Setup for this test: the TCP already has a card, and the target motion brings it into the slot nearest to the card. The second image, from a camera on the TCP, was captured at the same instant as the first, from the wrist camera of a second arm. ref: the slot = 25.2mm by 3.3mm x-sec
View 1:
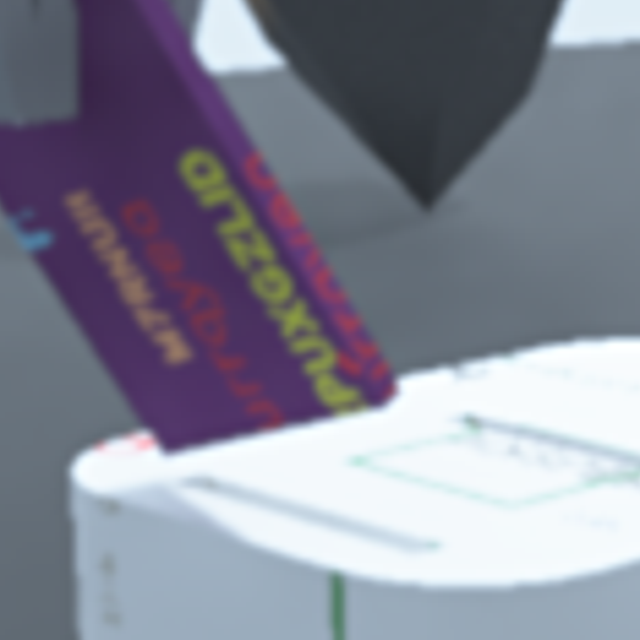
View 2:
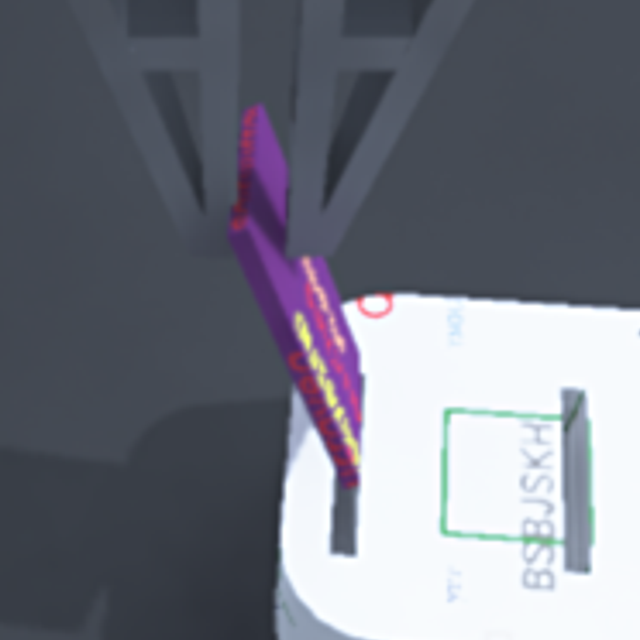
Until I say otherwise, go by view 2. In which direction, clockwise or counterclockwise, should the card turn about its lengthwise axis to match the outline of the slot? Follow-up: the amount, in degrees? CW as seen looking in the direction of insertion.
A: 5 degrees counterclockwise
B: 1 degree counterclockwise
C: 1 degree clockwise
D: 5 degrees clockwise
D
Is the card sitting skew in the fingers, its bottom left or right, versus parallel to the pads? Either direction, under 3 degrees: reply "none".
Right
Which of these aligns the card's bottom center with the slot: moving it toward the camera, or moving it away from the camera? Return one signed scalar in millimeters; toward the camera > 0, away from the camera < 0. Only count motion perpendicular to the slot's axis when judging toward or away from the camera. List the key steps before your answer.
View 2: bottom at (353, 418), slot at (348, 461)
View 1: bottom at (279, 428), slot at (302, 512)
Let g be the gap along the axis, d the offset away from view 2's camera, and s the offset to the right in view 2
s ≈ -0.2 mm
In view 2 it looks 4.8 mm out along the axis: 0.54 g + 0.84 d = 4.8
In view 1 it looks 5.7 mm out along the axis: 0.96 g + 0.22 d + 0.16 s = 5.7
Solving: g = 5.5 mm, d = 2.2 mm
So: 2.2
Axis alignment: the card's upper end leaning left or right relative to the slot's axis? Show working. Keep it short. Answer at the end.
Bottom at (353, 418)
30 mm back along its center line: (252, 182)
If it were straight, that would be at (384, 229)
The difference has a component of 141.4 px left
At about 10.74 px/mm, that's 141.4 / 10.74 = 13.2 mm
Its upper end leans asin(13.2 / 30) = 26° that way, so its bottom points right
So: Left
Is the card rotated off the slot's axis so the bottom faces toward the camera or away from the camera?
Toward
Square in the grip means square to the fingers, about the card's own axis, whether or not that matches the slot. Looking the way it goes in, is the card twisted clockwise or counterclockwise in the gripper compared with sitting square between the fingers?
It's twisted clockwise in the gripper.
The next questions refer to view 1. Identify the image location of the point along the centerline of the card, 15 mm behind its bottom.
(160, 240)
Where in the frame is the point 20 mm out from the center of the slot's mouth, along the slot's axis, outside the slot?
(297, 216)
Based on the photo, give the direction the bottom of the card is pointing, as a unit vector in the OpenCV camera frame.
[0.49, 0.79, 0.37]
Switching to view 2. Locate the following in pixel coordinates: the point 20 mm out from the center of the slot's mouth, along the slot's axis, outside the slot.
(365, 355)
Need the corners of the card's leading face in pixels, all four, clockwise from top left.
(344, 358), (361, 353), (362, 486), (343, 491)
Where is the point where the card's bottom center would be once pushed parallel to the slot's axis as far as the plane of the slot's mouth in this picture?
(348, 445)
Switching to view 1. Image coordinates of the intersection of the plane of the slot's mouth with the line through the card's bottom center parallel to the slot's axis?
(280, 505)
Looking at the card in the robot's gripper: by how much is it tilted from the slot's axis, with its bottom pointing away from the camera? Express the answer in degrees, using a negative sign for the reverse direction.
4
